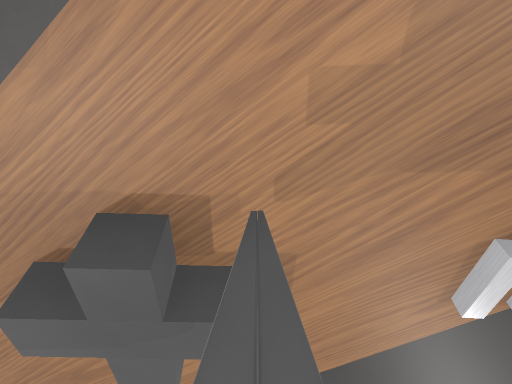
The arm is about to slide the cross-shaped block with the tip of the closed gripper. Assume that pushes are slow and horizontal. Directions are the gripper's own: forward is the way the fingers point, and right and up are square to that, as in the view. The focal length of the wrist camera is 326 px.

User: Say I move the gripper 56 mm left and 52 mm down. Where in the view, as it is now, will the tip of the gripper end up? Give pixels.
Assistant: (139, 309)

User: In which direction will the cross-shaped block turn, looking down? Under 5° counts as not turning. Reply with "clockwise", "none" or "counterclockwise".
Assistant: none

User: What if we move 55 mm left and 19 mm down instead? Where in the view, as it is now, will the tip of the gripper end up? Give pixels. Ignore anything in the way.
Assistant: (120, 261)

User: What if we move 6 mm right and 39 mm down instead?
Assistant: (274, 289)

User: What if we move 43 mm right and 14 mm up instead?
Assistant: (386, 185)

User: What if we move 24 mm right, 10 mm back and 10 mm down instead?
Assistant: (326, 260)
